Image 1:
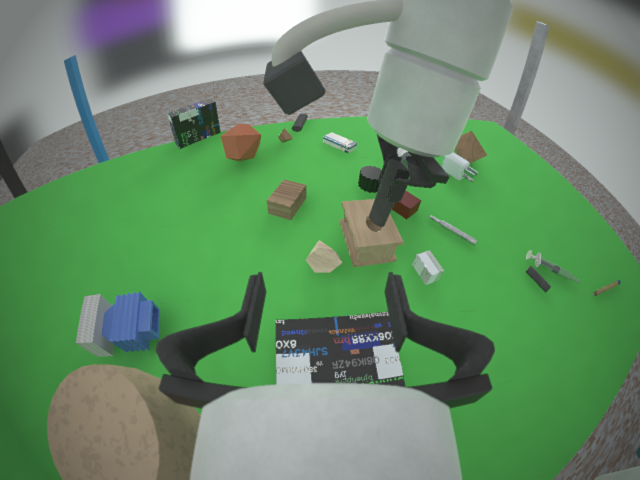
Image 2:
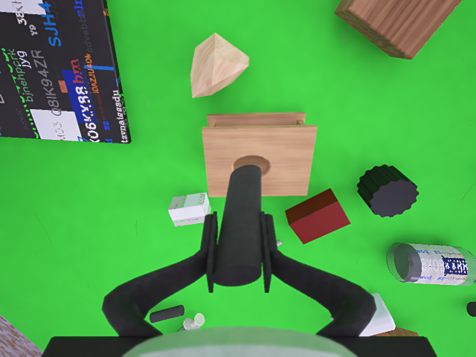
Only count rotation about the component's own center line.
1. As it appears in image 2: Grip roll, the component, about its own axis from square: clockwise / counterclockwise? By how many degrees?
Counterclockwise, 27.0°
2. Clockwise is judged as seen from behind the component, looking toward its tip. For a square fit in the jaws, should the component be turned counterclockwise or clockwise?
Clockwise
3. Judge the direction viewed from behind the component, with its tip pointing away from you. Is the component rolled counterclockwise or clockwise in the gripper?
Counterclockwise
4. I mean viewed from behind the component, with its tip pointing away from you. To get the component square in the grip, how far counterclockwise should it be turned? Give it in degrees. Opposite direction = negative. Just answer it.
-27.0
